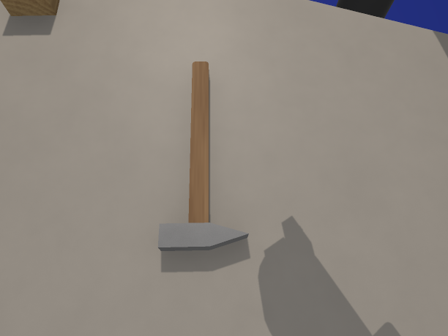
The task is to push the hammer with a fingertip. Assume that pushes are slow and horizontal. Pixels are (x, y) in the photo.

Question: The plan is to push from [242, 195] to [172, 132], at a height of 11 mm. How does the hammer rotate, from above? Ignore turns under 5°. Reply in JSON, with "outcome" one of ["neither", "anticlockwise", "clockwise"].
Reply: {"outcome": "anticlockwise"}
